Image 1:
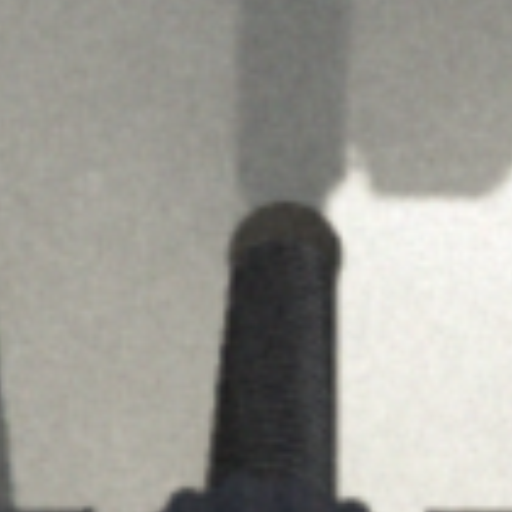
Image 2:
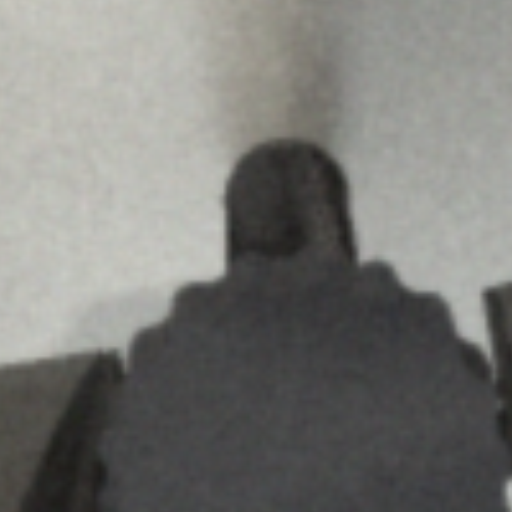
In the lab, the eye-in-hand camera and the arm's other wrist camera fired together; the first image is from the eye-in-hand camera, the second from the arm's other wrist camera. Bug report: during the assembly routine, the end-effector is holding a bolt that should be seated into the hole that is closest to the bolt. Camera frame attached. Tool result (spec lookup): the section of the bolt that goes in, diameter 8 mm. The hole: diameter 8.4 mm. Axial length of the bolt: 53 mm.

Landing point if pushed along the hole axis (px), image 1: (284, 269)
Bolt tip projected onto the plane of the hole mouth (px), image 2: (286, 187)
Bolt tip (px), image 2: (287, 198)
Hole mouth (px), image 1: (285, 257)
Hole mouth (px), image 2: (287, 200)
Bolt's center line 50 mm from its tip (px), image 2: (305, 461)
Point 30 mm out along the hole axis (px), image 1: (274, 447)
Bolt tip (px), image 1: (283, 286)
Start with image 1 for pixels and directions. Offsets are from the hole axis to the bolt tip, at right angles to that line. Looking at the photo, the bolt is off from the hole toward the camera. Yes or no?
No
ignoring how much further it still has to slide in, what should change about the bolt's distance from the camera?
make it closer
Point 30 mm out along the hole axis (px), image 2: (296, 333)
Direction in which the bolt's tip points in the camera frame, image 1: [0.03, -0.29, 0.96]
